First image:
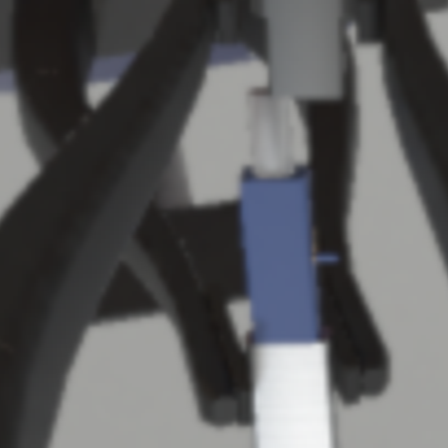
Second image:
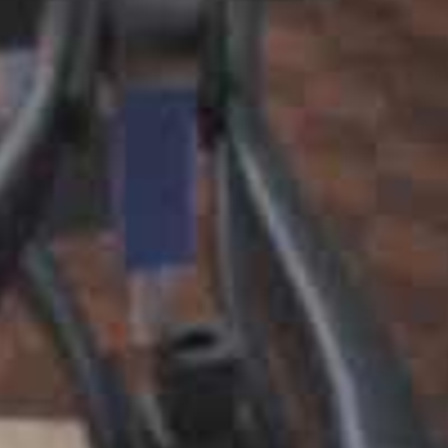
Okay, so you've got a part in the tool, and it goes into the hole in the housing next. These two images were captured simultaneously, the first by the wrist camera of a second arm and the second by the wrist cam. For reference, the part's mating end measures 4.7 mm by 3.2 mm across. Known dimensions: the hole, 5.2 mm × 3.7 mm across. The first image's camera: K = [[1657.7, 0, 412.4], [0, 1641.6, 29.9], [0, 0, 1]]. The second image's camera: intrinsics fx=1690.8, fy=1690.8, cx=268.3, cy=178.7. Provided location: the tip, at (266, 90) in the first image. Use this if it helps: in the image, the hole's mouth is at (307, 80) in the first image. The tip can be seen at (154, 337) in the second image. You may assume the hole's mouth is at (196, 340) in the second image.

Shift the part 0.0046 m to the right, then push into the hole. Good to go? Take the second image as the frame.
Not yet. Tilt the part's rear end 12° toward the viewer, pivoting on its tip. Then make that move, and slide it straight in.

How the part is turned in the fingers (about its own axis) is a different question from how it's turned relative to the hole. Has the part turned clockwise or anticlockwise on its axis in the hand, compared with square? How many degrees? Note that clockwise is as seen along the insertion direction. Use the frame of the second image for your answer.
Hard to tell from this view: probably between 8° clockwise and 29° anticlockwise. I'd look again from closer, or from another side.

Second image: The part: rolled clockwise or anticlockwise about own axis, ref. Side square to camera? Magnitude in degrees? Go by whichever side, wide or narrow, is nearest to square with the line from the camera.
Unclear from this view: probably between 0° and 37° anticlockwise. A closer look or another angle would help.
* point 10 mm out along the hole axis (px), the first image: (309, 155)
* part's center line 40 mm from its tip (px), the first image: (293, 406)
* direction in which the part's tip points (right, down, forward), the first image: [-0.05, -0.95, -0.31]
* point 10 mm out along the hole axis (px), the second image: (196, 272)
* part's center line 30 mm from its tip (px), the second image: (152, 86)
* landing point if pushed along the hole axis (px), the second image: (154, 340)
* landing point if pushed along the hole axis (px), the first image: (266, 86)
